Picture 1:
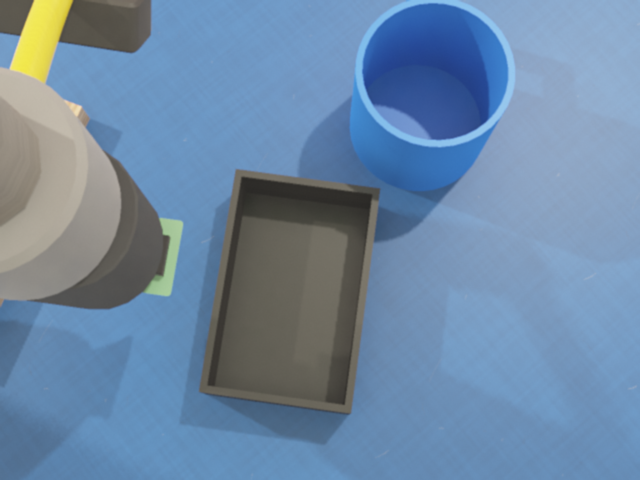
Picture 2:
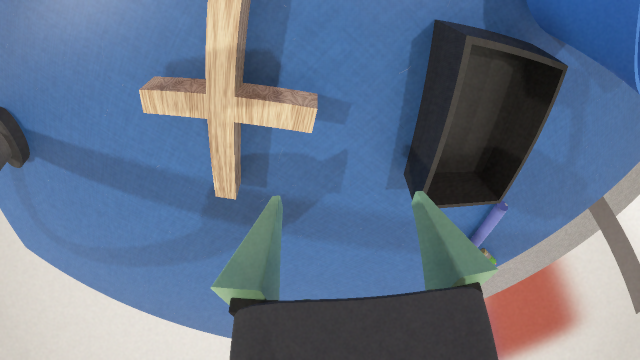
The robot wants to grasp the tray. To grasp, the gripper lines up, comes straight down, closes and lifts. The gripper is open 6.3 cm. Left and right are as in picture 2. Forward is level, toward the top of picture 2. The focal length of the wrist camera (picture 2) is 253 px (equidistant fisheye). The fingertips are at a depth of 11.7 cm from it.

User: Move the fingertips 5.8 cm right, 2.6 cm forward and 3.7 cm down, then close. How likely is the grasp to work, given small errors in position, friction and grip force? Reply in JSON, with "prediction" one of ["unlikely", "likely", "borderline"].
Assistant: {"prediction": "borderline"}

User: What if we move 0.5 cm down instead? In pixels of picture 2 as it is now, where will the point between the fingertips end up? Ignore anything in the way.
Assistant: (348, 191)

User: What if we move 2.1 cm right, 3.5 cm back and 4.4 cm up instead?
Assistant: (390, 311)

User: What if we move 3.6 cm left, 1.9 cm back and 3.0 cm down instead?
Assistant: (282, 182)

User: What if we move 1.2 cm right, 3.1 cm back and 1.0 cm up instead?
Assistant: (367, 250)

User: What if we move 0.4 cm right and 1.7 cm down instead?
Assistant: (354, 175)

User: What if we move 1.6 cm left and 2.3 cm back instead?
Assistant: (316, 227)

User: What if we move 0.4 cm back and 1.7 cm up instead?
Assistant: (351, 235)

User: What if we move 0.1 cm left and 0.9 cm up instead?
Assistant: (348, 214)
